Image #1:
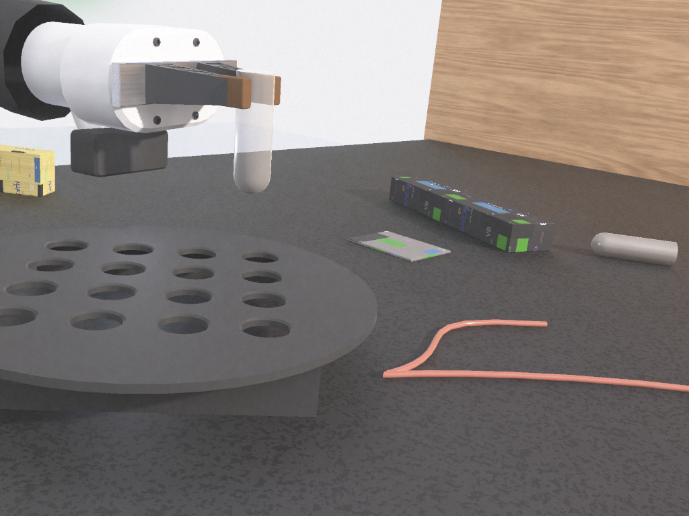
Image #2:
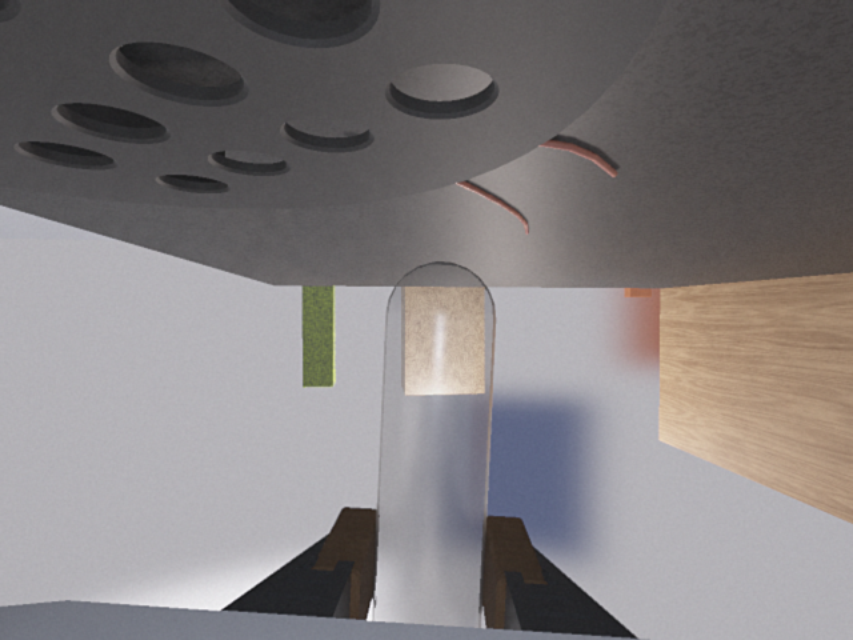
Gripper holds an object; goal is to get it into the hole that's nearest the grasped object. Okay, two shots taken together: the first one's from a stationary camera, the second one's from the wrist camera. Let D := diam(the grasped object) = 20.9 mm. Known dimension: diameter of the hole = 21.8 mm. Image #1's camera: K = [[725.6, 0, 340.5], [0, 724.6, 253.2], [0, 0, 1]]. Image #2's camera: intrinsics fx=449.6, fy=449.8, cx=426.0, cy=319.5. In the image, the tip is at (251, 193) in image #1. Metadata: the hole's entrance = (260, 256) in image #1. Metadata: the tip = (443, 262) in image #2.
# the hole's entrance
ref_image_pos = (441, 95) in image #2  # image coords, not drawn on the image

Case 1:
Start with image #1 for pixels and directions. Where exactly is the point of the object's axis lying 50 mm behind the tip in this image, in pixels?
(254, 104)
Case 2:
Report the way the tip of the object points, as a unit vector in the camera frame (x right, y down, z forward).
[-0.07, 0.95, 0.31]
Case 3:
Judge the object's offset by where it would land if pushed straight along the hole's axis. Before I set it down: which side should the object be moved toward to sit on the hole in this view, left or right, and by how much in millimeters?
Right, 8 millimeters
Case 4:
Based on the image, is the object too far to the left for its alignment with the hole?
Yes
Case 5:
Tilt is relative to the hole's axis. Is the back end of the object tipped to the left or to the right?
left
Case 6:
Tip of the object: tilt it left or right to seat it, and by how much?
Left by 2°
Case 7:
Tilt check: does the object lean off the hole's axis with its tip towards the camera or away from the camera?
away
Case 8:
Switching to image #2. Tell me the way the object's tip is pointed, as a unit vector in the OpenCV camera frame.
[0.05, -1.00, -0.01]
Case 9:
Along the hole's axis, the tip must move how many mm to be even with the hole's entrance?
36 mm
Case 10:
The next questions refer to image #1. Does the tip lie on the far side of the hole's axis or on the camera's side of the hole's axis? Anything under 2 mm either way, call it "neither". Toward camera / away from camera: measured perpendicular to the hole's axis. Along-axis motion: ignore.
far side
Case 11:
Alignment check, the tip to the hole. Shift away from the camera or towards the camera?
towards
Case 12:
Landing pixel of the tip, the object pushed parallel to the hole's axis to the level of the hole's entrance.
(247, 252)
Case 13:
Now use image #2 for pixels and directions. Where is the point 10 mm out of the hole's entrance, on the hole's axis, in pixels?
(441, 143)
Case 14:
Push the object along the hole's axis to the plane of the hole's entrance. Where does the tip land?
(443, 71)
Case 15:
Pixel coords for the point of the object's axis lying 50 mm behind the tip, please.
(430, 525)
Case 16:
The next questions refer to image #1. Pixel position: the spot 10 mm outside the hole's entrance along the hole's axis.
(261, 239)
